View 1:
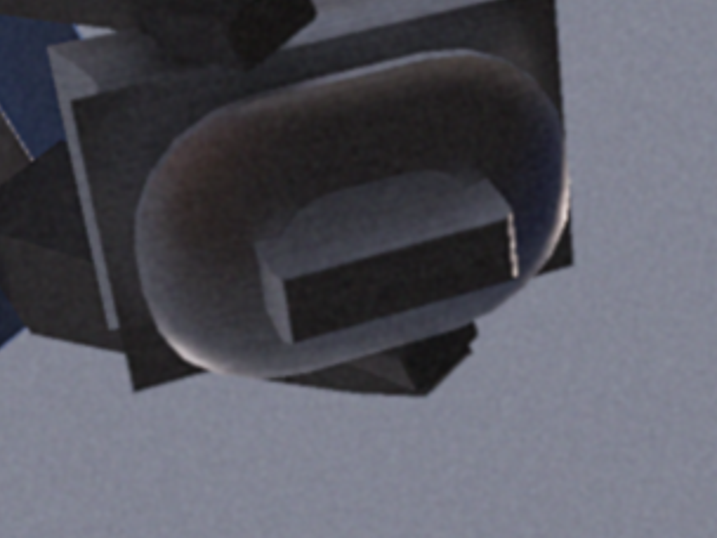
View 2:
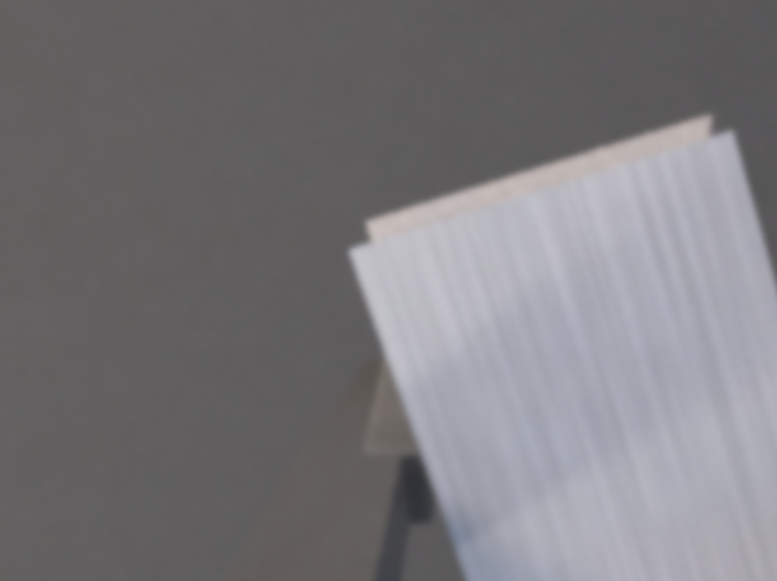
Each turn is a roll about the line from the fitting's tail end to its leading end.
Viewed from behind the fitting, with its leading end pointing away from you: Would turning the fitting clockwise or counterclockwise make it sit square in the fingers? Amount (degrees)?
Clockwise, 17 degrees
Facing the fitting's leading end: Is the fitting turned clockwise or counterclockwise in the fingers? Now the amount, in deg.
Clockwise, 17 degrees
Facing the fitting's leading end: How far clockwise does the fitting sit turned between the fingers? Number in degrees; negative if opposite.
17
